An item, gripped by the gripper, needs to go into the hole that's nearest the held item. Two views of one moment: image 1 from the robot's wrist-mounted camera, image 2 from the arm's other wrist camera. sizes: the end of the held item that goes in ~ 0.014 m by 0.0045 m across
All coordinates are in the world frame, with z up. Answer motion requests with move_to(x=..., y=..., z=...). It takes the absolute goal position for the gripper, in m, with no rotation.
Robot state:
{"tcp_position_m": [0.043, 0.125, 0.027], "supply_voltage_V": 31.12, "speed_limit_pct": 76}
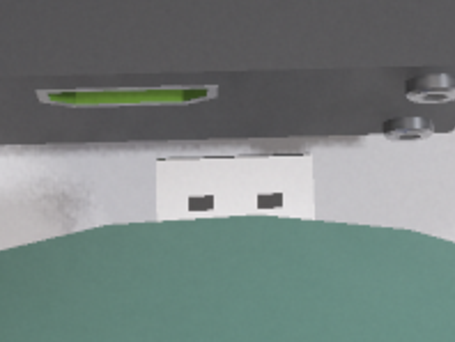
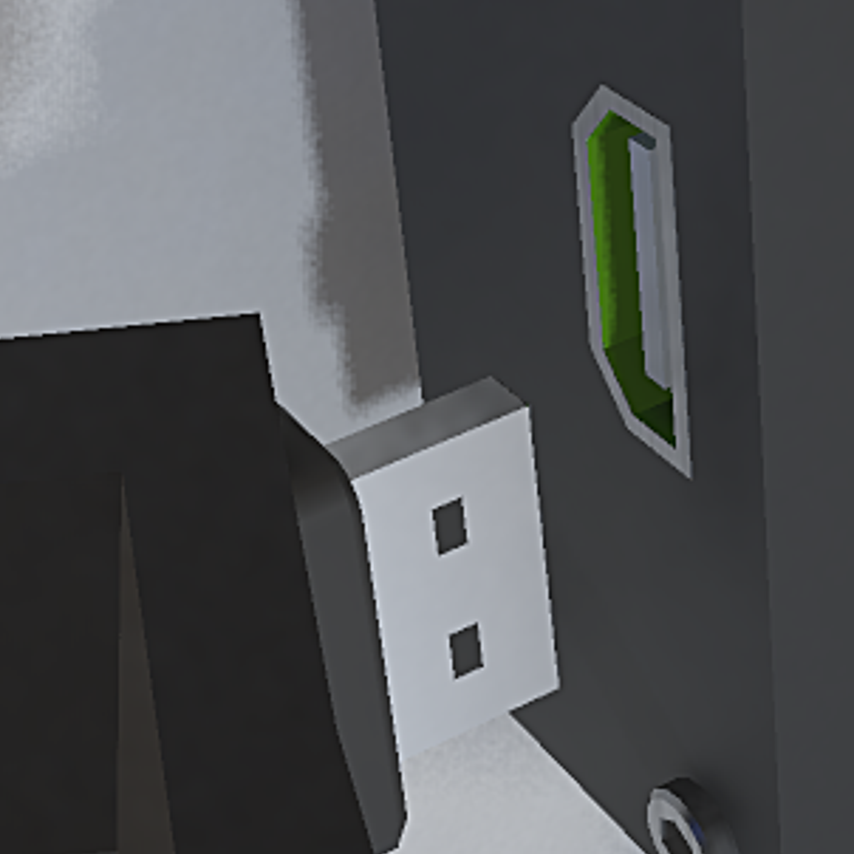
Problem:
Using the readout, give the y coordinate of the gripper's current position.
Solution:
0.125 m

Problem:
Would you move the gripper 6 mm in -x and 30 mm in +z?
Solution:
move_to(x=0.037, y=0.125, z=0.057)

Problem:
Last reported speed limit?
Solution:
76%
